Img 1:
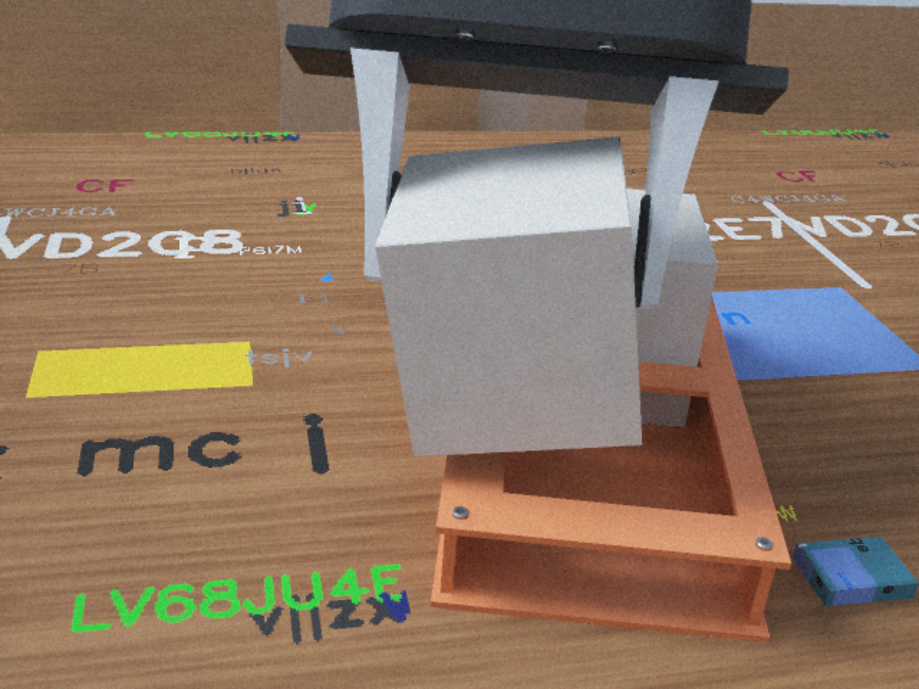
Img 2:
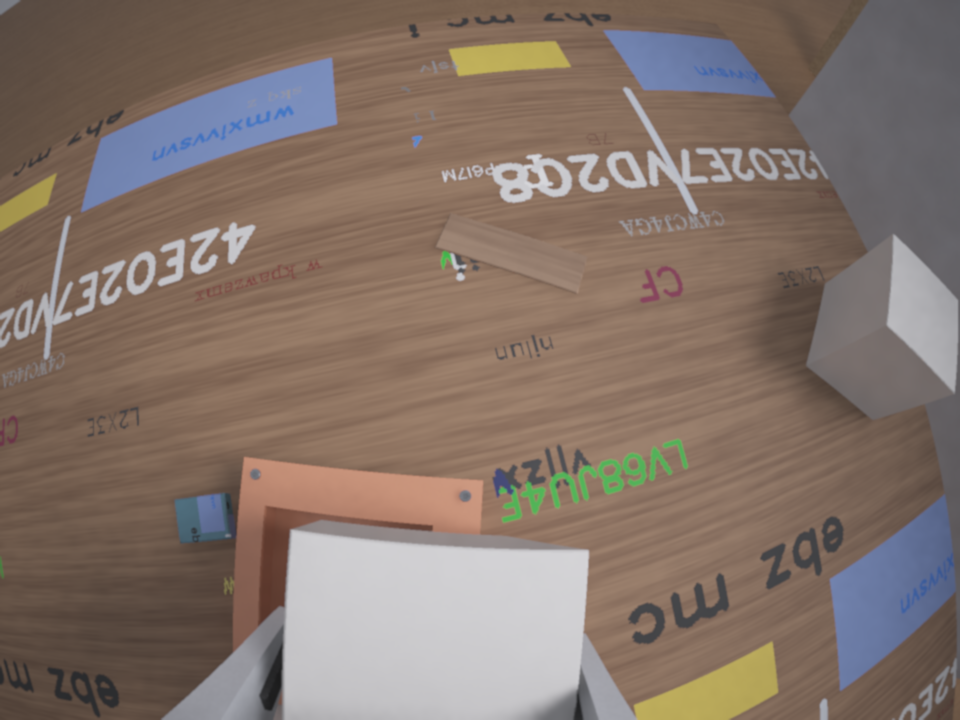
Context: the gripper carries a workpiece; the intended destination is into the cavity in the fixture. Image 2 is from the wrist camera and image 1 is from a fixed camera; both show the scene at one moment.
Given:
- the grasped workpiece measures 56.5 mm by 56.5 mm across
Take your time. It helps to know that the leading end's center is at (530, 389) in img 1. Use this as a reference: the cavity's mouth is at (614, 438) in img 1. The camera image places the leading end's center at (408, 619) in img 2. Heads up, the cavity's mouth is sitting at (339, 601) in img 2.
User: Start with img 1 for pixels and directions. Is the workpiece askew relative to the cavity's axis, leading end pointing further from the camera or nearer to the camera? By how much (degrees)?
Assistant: Further, 2 degrees

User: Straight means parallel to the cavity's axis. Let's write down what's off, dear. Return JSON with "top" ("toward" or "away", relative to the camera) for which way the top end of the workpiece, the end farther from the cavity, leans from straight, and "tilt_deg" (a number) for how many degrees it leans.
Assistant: {"top": "toward", "tilt_deg": 2}

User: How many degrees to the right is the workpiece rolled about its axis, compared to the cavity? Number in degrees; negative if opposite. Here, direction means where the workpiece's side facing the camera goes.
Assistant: -1

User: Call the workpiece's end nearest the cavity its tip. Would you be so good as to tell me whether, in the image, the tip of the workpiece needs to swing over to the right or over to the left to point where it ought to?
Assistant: It needs to swing 11° over to the left.

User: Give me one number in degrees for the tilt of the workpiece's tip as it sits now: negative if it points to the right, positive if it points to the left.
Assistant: -11°

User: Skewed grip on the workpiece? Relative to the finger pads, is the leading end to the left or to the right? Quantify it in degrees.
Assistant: Right, 11 degrees
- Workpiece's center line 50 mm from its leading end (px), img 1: (511, 219)
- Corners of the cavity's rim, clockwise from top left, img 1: (511, 372), (708, 392), (738, 516), (503, 492)
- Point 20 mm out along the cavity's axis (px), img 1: (624, 376)
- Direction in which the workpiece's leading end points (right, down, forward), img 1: [0.13, 0.86, 0.50]
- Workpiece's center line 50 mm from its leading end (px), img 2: (430, 675)
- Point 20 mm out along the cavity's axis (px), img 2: (323, 614)
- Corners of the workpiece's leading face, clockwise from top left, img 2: (321, 519), (505, 535), (492, 702), (311, 694)
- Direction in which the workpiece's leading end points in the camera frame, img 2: [-0.22, 0.29, 0.93]
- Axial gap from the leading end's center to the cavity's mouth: 13.0 mm
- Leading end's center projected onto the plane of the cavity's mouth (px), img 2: (412, 610)
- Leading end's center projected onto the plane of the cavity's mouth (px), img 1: (525, 429)
